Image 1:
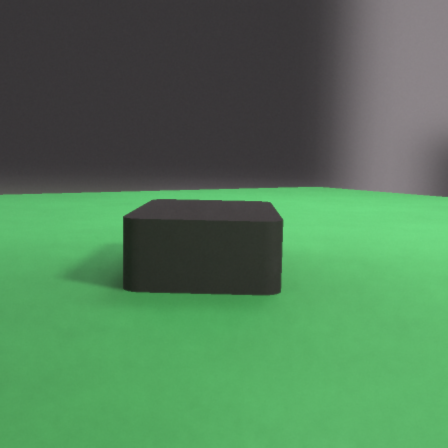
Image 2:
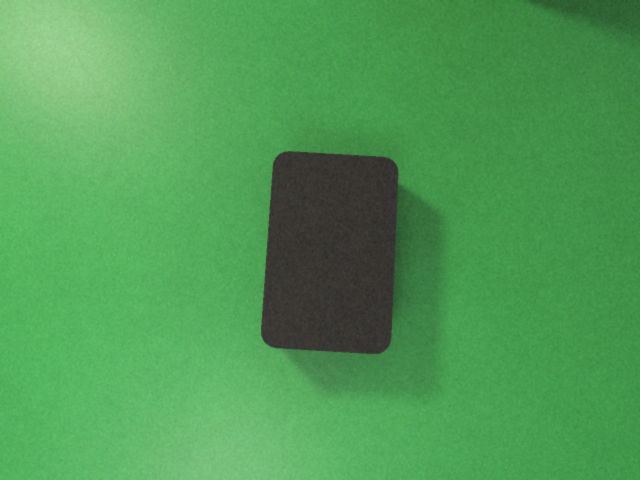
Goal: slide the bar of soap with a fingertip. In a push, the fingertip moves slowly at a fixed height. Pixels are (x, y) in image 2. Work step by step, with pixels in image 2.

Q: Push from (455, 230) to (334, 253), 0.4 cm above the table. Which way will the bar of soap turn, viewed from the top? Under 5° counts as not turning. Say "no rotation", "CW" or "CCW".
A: Center of mass: (330, 252)
The line of the push goes through the center of mass.
That leaves almost no lever to turn it.
Answer: no rotation
